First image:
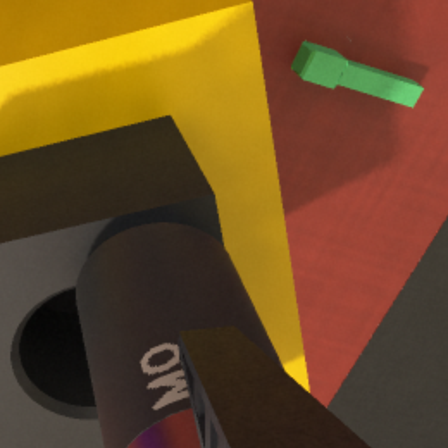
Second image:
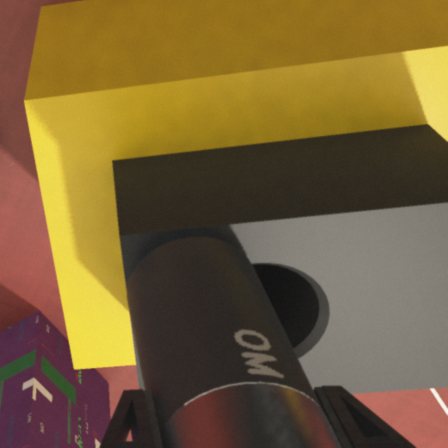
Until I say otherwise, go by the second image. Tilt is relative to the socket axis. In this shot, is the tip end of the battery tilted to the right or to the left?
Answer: It's tilted to the left.

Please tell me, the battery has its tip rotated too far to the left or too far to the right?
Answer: Too far to the left.

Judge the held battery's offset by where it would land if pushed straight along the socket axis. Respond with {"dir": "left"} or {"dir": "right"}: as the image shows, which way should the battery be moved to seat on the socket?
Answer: {"dir": "right"}

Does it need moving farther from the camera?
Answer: Yes.

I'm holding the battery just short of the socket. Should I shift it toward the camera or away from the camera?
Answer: I should shift it away from the camera.

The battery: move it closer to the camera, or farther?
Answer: Farther
